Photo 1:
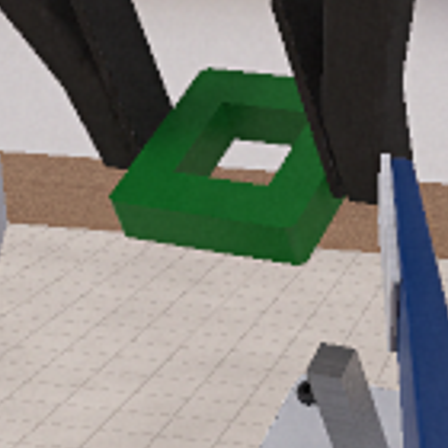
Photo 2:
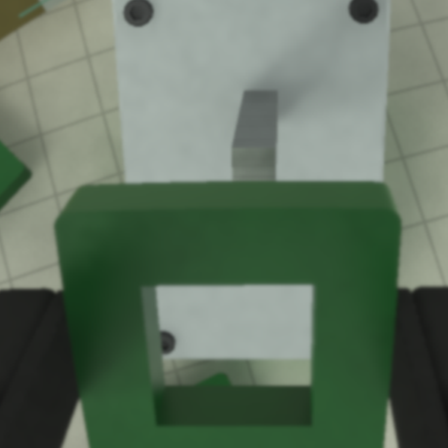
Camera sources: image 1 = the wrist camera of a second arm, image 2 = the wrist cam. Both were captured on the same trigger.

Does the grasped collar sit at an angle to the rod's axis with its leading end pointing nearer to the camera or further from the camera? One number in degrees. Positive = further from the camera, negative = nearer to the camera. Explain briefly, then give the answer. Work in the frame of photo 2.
If it were straight, the grasped collar would be seen about 30° from end-on
It's seen about 29° from end-on
Its tail end leans 30 - 29 = 1° nearer to the camera, so its leading end points further from the camera
Answer: 1
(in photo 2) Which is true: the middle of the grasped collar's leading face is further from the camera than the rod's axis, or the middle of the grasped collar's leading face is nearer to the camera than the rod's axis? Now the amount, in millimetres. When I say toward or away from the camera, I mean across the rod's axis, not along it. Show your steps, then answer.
Photo 2: leading end at (234, 321), rod at (253, 168)
Photo 1: leading end at (257, 180), rod at (330, 360)
Let g be the gap along the axis, d the offset away from photo 2's camera, and s the offset to the right in photo 2
s ≈ -0.2 mm
In photo 2 it looks 16.8 mm out along the axis: 0.33 g + 0.95 d = 16.8
In photo 1 it looks 30.2 mm out along the axis: 0.69 g - 0.5 d - 0.52 s = 30.2
Solving: g = 45.1 mm, d = 2.0 mm
Answer: further, 2.0 mm
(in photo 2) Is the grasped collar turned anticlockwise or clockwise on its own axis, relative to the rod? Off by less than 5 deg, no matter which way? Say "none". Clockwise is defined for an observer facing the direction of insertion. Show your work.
Across its leading end, its midline runs from (89, 322) to (383, 321)
Matched to the rod, that would run from (89, 322) to (383, 321)
So it's rolled about 0°
Answer: none
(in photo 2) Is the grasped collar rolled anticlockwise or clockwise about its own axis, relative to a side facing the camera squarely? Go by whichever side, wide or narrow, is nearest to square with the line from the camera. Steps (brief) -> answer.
Across its leading end, its midline runs from (89, 322) to (383, 321)
Square to the camera, that would run from (88, 305) to (381, 337)
So it's rolled about 7° anticlockwise
Answer: anticlockwise
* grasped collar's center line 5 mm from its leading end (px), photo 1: (249, 156)
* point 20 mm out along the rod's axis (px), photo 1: (303, 280)
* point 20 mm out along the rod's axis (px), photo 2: (248, 215)
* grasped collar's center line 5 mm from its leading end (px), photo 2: (232, 344)
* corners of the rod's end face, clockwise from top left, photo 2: (231, 148), (275, 147), (275, 188), (232, 189)
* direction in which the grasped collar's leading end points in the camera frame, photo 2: [0.00, -0.54, 0.84]
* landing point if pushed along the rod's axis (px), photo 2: (251, 181)
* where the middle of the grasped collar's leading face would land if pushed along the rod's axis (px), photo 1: (323, 369)
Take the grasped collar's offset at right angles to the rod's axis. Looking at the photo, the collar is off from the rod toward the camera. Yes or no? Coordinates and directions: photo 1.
Yes
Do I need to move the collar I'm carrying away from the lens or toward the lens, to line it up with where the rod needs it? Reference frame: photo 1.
I need to move it away from the lens.
